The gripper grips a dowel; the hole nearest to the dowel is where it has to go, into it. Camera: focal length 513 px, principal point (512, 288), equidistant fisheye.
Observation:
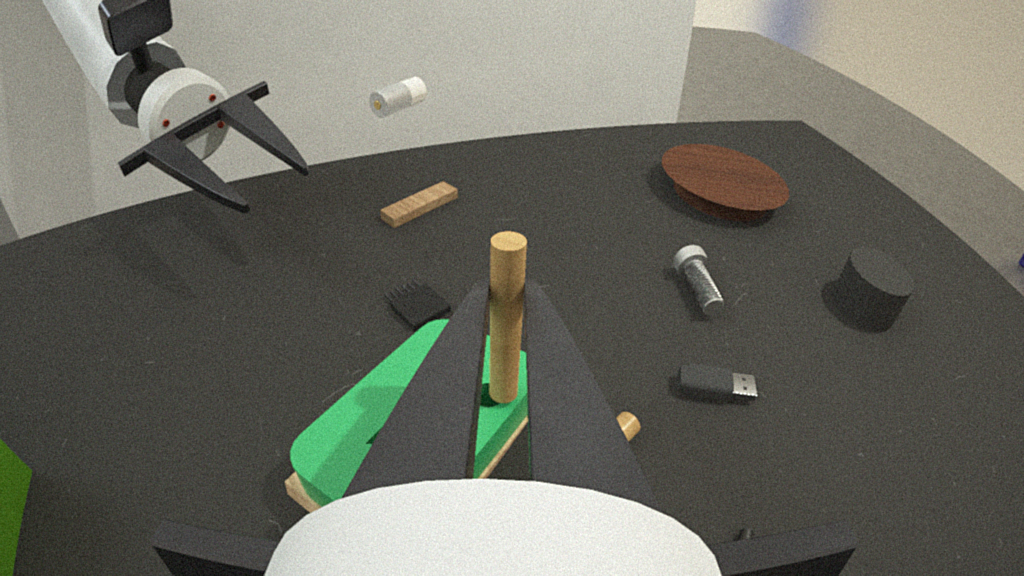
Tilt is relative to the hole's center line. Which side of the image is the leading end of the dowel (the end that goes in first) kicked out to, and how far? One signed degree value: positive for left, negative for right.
-2°
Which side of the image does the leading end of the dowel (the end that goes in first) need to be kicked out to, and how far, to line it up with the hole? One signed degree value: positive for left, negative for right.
2°
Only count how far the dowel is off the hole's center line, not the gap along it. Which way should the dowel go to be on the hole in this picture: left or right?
left
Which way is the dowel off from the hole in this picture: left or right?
right
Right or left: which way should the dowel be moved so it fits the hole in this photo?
left
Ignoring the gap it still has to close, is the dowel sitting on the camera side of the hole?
Yes
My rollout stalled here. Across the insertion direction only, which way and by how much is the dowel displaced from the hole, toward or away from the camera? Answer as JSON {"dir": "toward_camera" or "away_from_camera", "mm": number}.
{"dir": "toward_camera", "mm": 1.0}
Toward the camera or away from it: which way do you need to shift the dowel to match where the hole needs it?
Away
